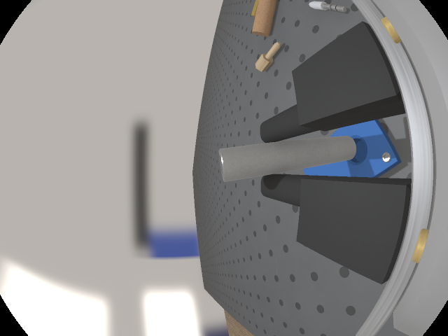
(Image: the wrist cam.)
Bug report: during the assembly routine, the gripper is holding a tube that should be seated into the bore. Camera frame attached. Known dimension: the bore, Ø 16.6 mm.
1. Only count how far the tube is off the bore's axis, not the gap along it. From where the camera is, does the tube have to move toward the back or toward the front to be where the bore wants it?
front
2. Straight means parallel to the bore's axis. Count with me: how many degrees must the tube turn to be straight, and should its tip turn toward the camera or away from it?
9 degrees, away from the camera.
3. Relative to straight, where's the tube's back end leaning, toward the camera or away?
It's leaning away from the camera.
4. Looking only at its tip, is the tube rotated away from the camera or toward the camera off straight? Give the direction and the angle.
Toward the camera, 9°
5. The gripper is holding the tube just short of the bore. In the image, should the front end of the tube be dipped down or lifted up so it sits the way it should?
down
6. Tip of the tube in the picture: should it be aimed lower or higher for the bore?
lower
